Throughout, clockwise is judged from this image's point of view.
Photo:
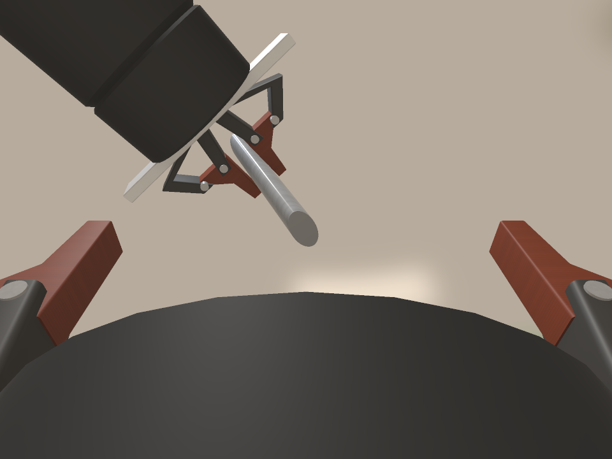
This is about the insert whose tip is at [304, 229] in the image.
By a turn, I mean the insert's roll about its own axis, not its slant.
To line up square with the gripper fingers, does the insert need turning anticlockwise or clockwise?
Anticlockwise
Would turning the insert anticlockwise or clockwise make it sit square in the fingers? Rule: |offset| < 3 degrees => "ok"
Anticlockwise
